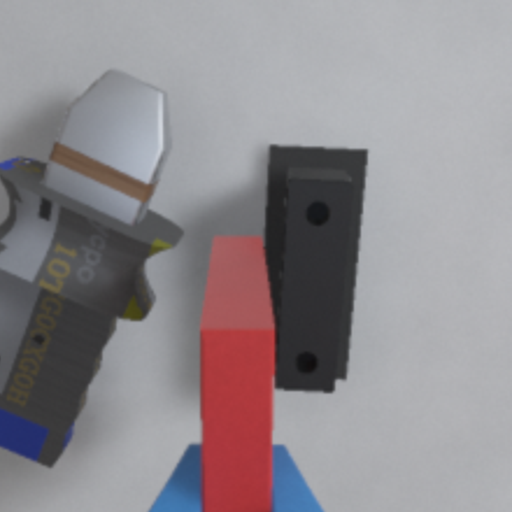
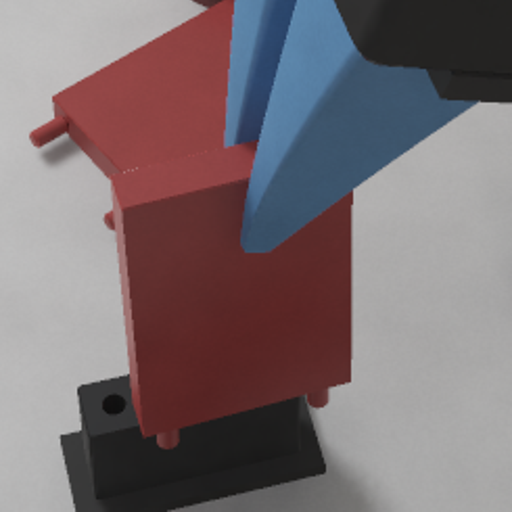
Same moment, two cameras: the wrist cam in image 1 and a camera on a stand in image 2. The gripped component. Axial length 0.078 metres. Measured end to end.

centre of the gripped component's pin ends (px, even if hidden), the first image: [237, 333]
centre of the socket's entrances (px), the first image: [312, 290]
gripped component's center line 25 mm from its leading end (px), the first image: [237, 369]
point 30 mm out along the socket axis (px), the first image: [315, 327]
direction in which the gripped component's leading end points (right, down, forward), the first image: [0.01, -0.37, 0.93]
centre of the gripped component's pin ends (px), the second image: [243, 420]
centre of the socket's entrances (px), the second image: [188, 387]
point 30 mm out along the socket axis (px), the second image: [183, 303]
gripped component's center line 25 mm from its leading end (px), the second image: [240, 345]
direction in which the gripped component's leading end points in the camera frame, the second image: [-0.01, 0.74, 0.67]
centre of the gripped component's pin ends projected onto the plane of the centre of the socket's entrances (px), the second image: [244, 438]
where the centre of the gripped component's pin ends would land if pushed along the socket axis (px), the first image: [238, 324]

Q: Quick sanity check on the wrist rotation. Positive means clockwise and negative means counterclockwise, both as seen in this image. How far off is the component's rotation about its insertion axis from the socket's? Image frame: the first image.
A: -2°

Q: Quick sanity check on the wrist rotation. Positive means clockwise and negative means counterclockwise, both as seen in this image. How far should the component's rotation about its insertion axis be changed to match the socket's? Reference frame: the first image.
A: 2°

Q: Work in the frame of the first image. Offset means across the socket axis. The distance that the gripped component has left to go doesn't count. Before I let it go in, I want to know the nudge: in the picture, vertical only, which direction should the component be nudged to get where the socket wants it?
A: Up

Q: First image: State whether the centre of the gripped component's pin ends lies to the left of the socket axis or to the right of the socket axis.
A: left

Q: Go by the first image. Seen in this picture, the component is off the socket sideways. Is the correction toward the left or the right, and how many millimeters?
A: Toward the right, 15 mm

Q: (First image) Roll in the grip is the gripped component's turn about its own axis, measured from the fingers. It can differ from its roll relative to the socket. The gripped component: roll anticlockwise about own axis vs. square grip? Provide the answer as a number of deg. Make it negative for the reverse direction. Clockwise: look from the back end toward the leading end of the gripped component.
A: 0
